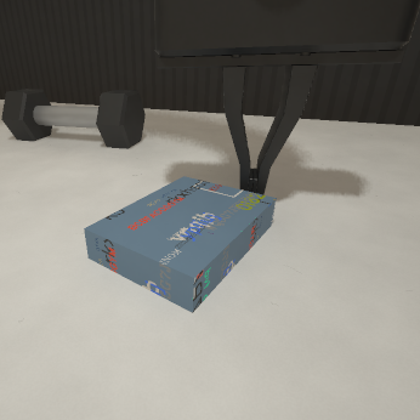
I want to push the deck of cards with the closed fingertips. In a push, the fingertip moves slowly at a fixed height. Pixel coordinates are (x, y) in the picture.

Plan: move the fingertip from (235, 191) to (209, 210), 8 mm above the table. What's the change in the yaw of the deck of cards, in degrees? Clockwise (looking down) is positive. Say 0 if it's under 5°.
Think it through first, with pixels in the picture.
In the picture, it goes mostly left.
The center of mass is at (187, 226).
The push's line passes through the center of mass.
Pushing left, through the center of mass, slides it with almost no turn.
Answer: 0
